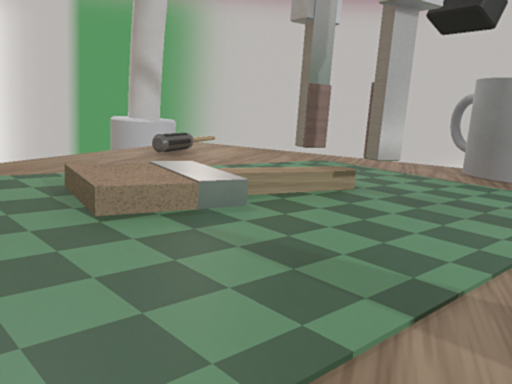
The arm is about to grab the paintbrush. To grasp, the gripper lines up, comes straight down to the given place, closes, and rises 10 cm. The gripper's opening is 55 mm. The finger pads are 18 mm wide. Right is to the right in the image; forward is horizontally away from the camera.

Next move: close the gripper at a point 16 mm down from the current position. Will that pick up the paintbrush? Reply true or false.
true
